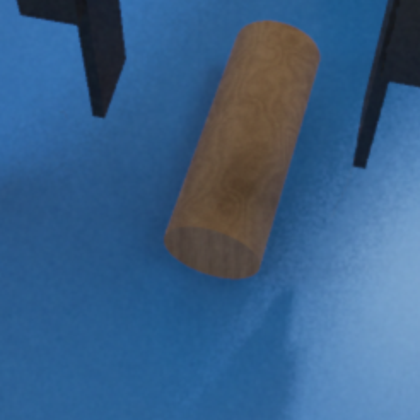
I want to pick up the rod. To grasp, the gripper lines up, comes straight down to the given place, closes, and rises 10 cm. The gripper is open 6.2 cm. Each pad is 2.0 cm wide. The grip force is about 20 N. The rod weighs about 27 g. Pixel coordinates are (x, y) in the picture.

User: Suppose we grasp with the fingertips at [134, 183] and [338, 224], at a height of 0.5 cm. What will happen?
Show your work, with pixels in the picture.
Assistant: Way in: clear.
The fingers overlap it by 2.2 cm from their tips.
Width at the pads: 2.8 cm
Once gripped, the pads press on it head-on.
Weight: about 27 g
Center of mass: [246, 144], 1.6 cm horizontally from the middle of where it's gripped
The pads can hold that.
Answer: It's held firmly, and lifts cleanly.
